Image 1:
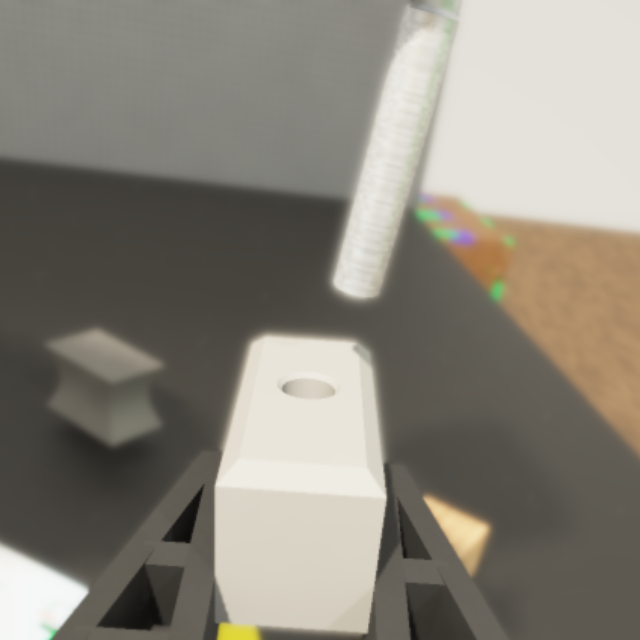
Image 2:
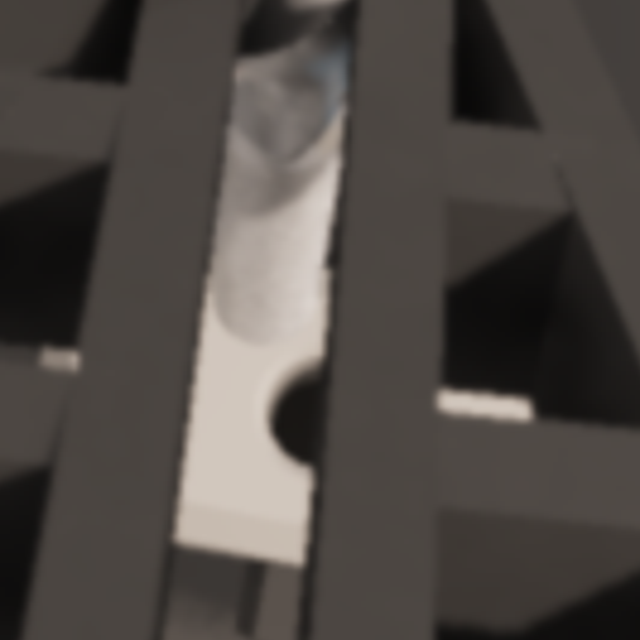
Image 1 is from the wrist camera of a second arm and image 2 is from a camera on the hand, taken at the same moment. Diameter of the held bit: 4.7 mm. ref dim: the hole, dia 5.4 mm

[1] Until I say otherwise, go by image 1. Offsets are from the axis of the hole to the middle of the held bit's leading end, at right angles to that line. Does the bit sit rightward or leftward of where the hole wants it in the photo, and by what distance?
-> Rightward, 3.7 mm
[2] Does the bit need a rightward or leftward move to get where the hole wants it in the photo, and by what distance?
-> Leftward, 3.7 mm
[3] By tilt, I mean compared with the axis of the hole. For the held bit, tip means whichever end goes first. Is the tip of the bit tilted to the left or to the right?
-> The tip is tilted to the left.
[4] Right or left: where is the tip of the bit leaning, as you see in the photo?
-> left
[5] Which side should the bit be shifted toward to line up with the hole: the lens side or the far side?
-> the lens side
